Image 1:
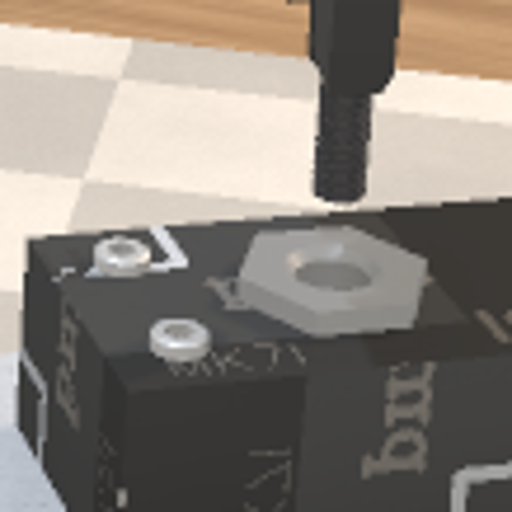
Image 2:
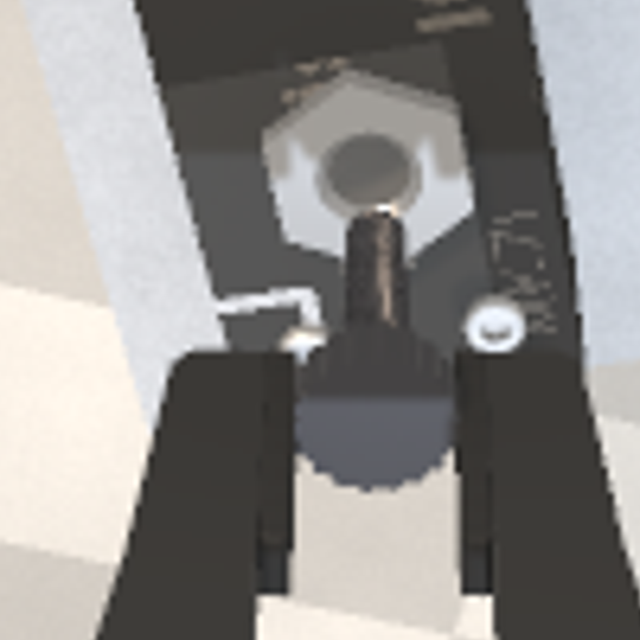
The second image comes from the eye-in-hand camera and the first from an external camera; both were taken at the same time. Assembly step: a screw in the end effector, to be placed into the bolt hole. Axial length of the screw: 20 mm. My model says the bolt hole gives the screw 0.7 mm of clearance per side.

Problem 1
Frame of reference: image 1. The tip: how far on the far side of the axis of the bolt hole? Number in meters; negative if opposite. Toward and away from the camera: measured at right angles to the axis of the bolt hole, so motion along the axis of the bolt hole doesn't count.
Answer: -0.001
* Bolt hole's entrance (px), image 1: (333,268)
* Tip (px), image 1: (338,192)
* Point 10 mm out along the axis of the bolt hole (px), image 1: (345,140)
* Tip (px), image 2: (376,234)
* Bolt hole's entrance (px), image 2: (369,179)
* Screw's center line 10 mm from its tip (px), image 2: (376,326)
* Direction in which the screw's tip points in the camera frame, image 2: [0.00, -0.56, 0.83]
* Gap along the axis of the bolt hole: 0.006 m
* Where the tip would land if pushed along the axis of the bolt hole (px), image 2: (376,182)
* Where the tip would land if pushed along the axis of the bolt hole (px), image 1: (331,271)
